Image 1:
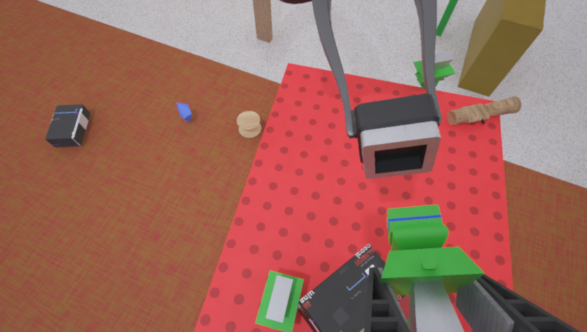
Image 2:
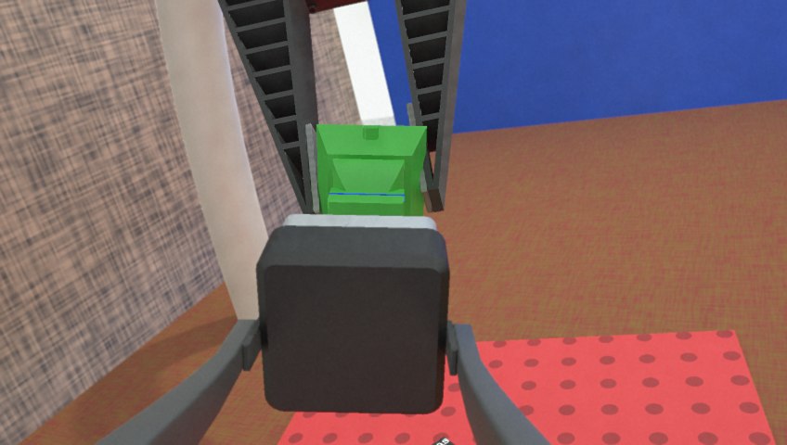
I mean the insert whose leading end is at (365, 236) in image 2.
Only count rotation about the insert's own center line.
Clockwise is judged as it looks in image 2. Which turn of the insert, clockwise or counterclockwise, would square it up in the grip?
Counterclockwise
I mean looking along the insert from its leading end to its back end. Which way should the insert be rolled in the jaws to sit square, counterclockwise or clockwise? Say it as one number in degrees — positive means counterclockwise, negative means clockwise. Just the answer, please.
12.9
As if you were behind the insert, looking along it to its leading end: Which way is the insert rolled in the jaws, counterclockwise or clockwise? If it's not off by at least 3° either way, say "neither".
Counterclockwise
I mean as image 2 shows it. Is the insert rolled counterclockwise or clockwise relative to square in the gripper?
Clockwise
